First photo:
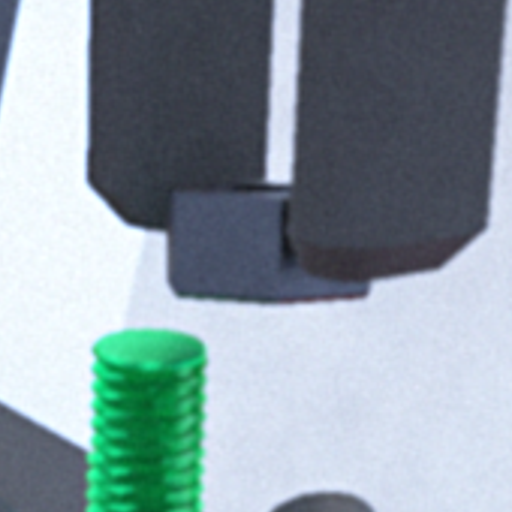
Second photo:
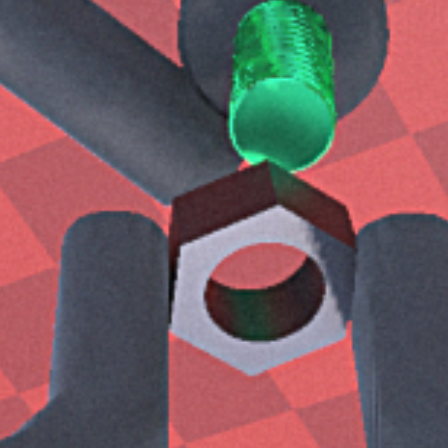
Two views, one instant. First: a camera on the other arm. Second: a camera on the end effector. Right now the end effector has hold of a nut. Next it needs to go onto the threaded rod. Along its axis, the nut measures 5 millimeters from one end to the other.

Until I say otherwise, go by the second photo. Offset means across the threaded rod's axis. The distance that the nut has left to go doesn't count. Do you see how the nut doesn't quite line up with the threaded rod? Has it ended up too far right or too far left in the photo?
It's ended up too far left.
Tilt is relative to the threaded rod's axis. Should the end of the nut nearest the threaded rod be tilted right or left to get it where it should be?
right
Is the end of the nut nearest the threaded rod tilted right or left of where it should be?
left
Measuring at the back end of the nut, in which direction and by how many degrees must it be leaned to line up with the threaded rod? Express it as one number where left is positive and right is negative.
+8°
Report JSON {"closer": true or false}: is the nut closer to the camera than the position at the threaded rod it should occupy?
{"closer": false}
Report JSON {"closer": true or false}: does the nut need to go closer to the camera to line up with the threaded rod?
{"closer": true}
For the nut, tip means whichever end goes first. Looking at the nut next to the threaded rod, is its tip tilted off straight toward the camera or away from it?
Its tip is tilted off toward the camera.
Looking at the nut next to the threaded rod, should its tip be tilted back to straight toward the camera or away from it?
Its tip should be tilted back away from the camera.
